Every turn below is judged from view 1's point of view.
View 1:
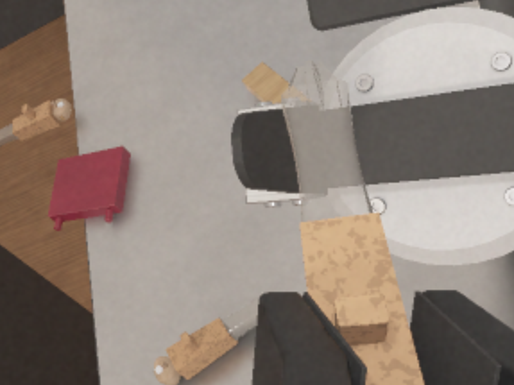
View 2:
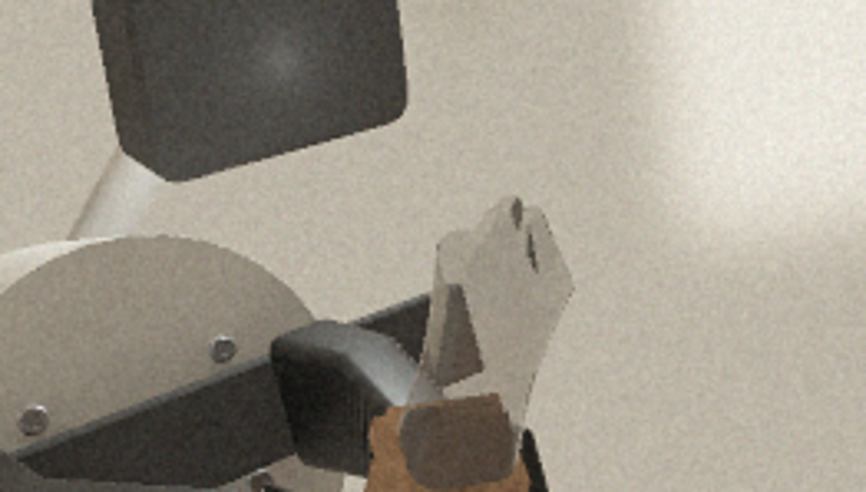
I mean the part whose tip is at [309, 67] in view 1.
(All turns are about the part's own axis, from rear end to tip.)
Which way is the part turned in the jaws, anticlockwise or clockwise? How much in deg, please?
19 degrees anticlockwise
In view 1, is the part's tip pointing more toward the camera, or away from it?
Away
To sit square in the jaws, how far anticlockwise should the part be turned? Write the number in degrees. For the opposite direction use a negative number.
-19
